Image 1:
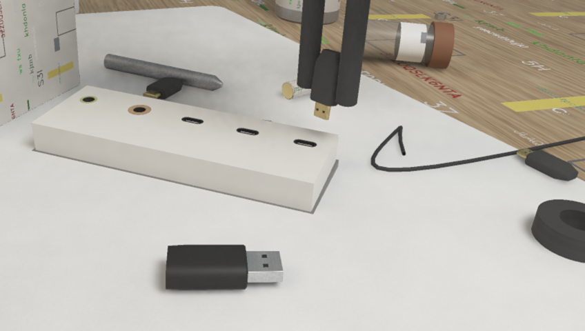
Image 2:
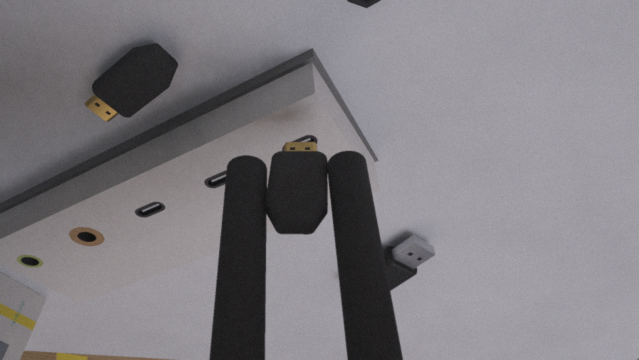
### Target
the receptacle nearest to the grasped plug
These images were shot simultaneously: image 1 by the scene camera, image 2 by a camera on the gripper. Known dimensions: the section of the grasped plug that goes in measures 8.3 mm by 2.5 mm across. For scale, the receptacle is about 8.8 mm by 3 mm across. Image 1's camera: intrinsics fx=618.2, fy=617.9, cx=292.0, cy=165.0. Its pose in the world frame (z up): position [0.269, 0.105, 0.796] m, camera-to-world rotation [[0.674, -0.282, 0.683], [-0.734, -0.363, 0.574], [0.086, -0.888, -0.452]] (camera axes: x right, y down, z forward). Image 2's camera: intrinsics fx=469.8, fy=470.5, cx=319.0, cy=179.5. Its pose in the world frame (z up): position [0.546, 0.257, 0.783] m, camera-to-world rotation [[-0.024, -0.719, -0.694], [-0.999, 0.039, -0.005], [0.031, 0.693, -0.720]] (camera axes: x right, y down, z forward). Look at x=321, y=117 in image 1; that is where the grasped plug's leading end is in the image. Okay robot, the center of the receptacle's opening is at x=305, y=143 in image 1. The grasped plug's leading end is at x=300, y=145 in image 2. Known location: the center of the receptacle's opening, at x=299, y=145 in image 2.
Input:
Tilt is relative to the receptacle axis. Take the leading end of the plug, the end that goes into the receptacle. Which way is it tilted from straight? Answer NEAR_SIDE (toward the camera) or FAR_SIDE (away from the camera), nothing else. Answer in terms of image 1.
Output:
NEAR_SIDE

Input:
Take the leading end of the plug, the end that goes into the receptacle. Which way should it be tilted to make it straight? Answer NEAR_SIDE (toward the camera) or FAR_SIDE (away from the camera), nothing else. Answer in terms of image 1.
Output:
FAR_SIDE

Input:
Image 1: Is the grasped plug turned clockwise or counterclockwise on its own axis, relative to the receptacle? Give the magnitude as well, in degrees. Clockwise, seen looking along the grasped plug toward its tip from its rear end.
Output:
28 deg clockwise

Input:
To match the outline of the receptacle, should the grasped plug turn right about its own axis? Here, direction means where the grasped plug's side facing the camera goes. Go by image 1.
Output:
Yes

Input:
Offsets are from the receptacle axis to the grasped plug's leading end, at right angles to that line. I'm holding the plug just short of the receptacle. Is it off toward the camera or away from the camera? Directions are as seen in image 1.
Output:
It's off away from the camera.

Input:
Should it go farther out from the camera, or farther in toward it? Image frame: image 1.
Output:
Farther in toward the camera, 7.0 mm.
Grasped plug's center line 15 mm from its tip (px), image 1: x=326, y=84
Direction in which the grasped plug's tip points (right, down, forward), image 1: [-0.14, 0.93, 0.35]
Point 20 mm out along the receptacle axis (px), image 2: x=302, y=200
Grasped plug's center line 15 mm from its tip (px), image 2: x=298, y=181
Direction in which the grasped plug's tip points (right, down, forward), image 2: [0.00, -0.61, 0.79]
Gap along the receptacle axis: 9.8 mm
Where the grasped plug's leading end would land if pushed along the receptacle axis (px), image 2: x=299, y=120
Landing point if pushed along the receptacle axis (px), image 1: x=319, y=136
